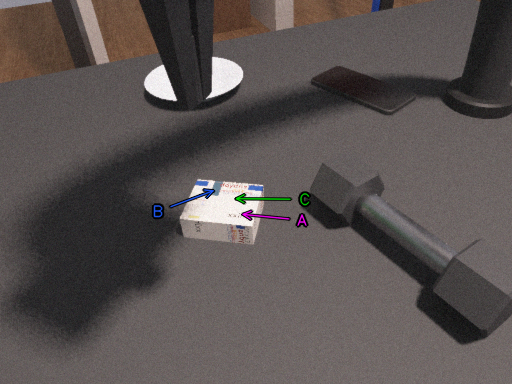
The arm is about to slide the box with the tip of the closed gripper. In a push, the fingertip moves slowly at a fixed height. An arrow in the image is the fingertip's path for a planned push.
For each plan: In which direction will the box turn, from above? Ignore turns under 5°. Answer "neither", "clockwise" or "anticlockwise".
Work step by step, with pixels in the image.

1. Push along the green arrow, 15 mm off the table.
Center of mass: (224, 210)
Path: (290, 199) to (236, 198)
Looking along the push, its line passes 15 mm right of the center of mass.
Pushing on the right turns it counterclockwise.
Answer: anticlockwise
